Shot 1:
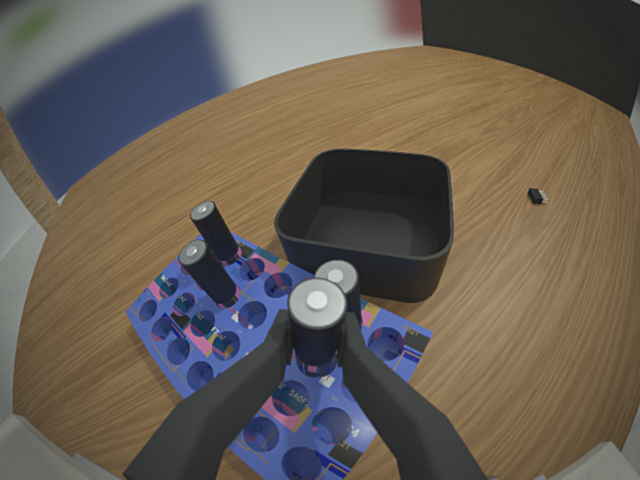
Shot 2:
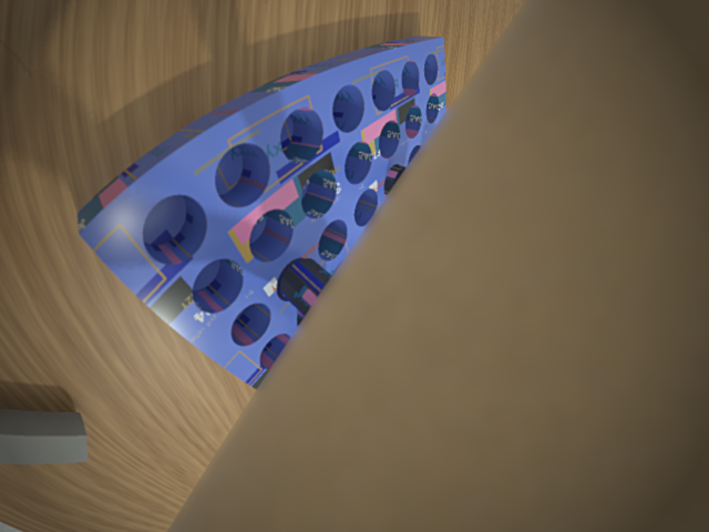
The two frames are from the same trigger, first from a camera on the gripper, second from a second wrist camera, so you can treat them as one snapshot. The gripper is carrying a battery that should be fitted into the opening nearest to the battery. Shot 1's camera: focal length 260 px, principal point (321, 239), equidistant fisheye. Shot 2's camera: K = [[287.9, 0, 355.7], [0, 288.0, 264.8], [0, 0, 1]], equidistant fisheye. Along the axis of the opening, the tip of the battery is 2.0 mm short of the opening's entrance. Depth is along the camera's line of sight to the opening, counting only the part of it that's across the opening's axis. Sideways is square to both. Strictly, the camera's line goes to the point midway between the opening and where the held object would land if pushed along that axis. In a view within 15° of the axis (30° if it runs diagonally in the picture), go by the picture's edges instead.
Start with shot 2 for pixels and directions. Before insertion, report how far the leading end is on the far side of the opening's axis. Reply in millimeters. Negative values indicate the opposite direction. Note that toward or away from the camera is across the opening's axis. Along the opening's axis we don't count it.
-1.4

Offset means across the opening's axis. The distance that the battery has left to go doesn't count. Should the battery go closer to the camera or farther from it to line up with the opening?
Farther

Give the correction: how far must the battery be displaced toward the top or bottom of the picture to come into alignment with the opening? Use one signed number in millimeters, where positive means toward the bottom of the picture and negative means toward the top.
+2.0 mm

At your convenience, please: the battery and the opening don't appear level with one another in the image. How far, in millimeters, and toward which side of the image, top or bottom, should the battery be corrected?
Toward the bottom, 2.0 mm

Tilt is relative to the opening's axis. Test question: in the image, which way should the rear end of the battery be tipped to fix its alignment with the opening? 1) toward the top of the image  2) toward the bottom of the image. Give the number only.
1

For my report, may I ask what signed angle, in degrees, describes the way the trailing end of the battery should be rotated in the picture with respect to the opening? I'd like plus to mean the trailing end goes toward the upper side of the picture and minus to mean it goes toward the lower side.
+11°
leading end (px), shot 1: (314, 360)
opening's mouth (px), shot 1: (319, 360)
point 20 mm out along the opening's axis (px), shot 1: (312, 349)
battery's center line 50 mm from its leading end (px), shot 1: (316, 325)
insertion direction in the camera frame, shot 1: [0.16, 0.67, 0.73]
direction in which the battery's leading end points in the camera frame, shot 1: [-0.04, 0.69, 0.72]
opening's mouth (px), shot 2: (294, 280)
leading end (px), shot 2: (298, 277)
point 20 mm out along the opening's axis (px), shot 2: (326, 299)
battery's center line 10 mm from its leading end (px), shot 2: (312, 290)
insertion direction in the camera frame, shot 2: [-0.79, -0.38, 0.48]
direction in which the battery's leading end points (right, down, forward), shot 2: [-0.71, -0.56, 0.44]
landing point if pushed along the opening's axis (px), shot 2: (295, 275)
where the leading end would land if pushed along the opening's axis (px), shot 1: (315, 361)
